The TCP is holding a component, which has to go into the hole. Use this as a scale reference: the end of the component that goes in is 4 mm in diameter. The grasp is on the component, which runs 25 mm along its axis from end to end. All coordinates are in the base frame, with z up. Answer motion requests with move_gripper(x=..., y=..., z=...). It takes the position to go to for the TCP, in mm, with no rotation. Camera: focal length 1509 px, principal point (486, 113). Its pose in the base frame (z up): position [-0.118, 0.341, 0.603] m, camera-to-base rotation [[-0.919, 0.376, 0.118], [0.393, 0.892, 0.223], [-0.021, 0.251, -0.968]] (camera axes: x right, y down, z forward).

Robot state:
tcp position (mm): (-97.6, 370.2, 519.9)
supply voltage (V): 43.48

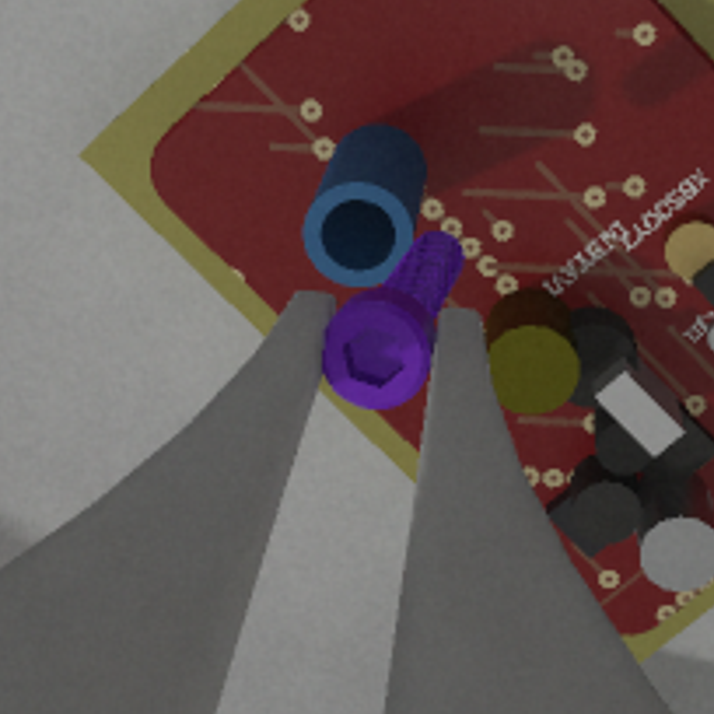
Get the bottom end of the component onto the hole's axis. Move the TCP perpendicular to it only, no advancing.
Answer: move_gripper(x=-92.5, y=367.2, z=519.9)
